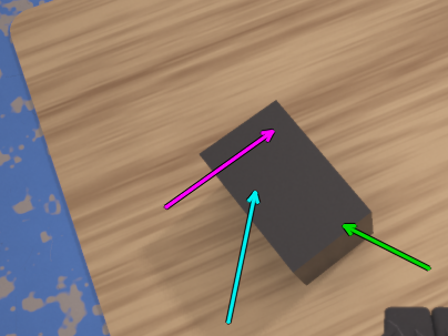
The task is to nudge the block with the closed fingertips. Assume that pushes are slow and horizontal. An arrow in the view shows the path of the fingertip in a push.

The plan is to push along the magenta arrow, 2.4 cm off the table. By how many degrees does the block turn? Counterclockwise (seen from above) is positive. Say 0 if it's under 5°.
-48

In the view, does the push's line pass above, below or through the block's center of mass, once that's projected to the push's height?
Above it

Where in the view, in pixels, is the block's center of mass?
[291, 196]
